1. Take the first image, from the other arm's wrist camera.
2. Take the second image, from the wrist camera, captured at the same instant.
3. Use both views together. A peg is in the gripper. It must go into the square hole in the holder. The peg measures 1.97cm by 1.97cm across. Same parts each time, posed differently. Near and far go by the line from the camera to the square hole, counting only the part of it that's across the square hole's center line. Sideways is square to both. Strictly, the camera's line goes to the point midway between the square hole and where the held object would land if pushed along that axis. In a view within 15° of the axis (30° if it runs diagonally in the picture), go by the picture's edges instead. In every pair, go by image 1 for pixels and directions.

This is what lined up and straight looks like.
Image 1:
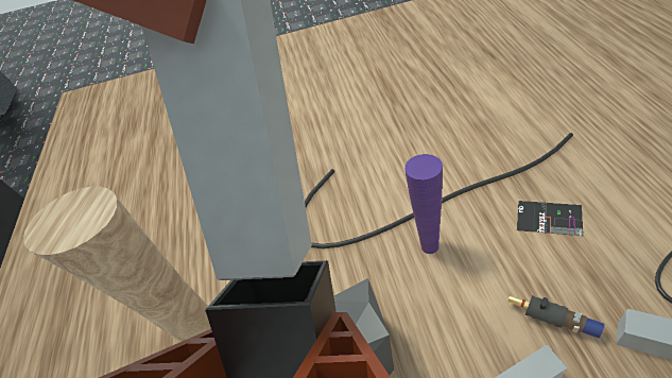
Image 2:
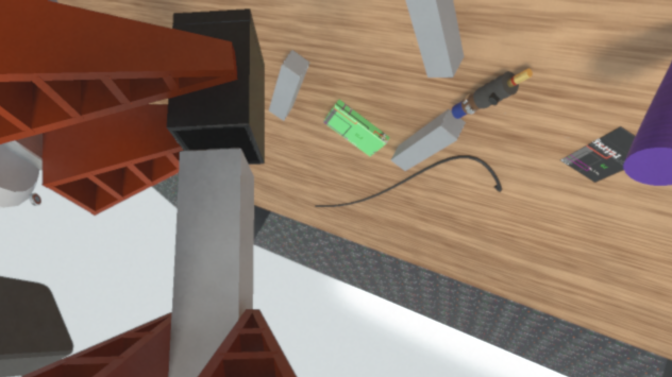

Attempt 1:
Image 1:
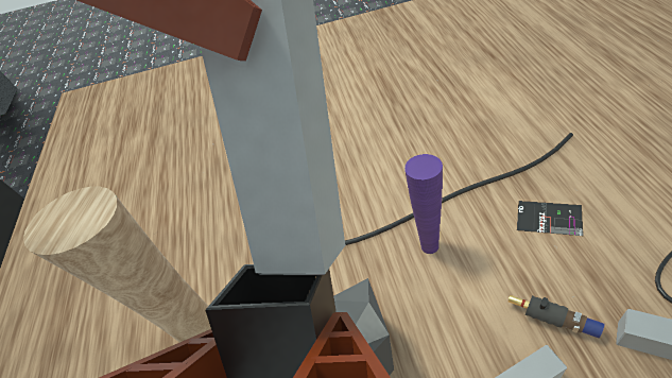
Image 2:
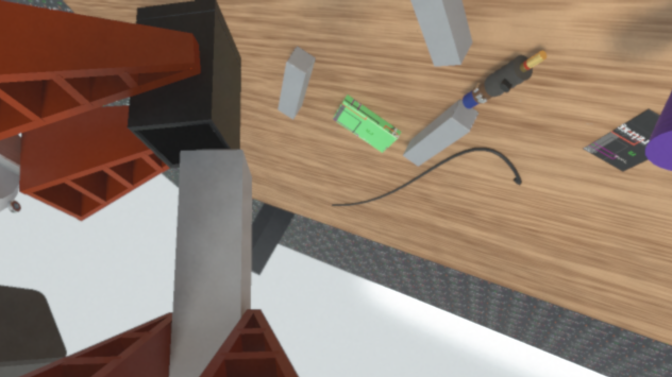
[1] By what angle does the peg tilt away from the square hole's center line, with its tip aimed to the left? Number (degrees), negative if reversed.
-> 0.0
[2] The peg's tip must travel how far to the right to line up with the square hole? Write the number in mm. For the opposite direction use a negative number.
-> -9.4
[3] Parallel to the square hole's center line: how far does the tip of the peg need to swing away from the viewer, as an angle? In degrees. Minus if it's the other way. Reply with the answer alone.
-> 0.0
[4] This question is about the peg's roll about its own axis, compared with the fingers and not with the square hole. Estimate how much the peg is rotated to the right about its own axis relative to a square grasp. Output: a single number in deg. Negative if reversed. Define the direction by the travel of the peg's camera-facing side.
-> -3.9
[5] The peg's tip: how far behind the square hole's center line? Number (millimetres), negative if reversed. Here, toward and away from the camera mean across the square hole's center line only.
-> 4.8
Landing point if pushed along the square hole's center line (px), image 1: [305, 268]
